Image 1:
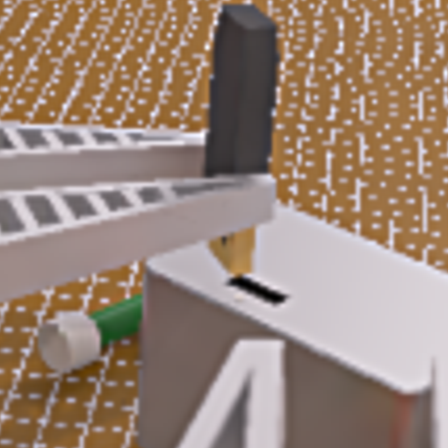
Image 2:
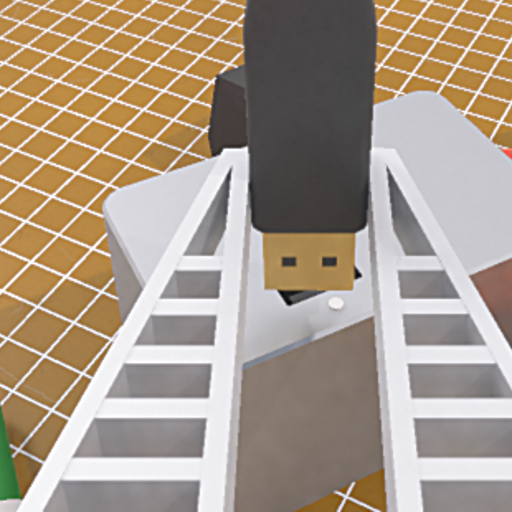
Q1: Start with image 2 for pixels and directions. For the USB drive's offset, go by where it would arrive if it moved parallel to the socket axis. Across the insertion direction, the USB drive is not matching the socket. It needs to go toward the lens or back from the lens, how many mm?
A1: Back from the lens, 5.5 mm.
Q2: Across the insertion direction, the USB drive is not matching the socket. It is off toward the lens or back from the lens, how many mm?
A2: Toward the lens, 5.5 mm.
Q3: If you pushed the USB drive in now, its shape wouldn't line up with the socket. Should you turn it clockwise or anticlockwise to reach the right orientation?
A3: Turn it anticlockwise.
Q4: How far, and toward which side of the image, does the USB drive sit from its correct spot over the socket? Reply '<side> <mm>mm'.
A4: left 1.3mm
